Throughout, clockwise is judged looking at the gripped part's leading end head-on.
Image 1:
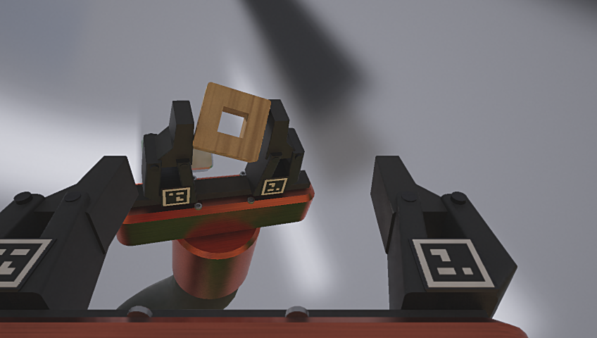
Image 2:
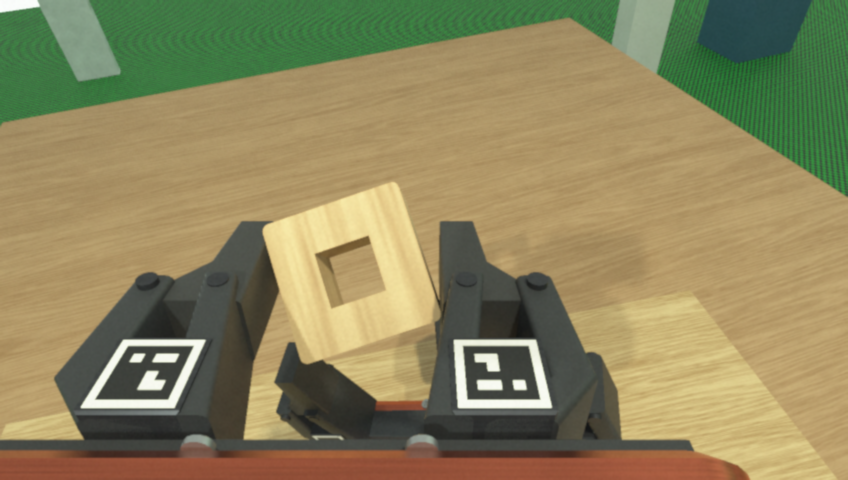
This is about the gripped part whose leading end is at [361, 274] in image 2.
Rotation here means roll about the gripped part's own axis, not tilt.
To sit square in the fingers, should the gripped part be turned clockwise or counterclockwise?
counterclockwise

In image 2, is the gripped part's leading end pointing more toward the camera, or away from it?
away

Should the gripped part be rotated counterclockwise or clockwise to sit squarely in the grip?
counterclockwise
